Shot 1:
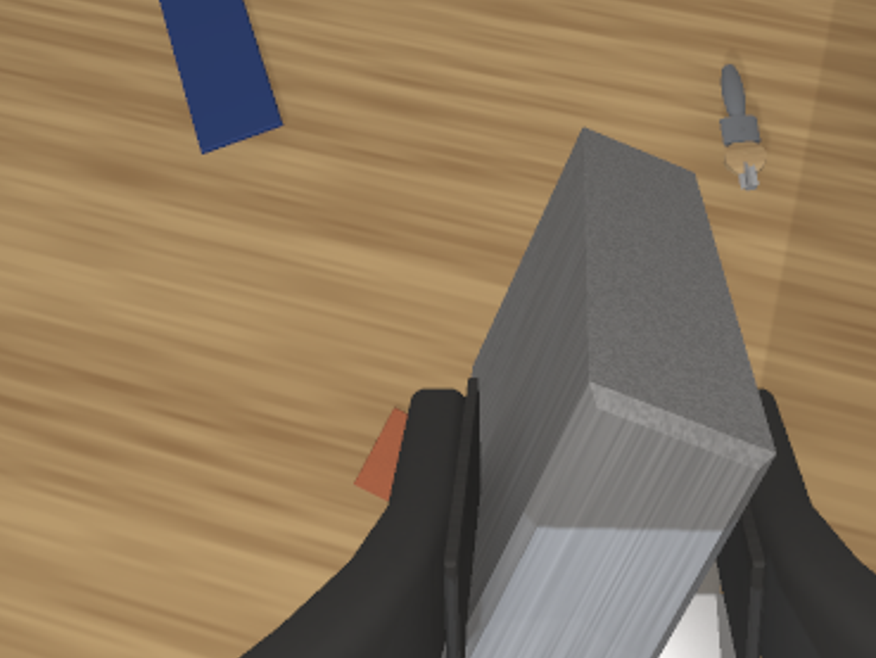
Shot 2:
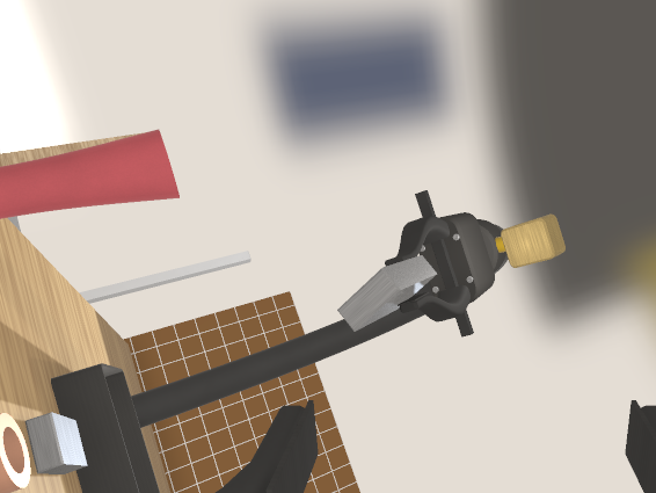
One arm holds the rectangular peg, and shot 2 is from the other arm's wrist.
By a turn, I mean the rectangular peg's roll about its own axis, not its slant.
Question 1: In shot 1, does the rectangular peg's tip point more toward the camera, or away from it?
away

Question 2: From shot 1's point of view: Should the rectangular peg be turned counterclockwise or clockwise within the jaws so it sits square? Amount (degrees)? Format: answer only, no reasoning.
counterclockwise, 23 degrees

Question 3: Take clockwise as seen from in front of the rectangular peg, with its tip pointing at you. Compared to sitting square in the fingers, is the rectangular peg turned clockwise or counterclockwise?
counterclockwise
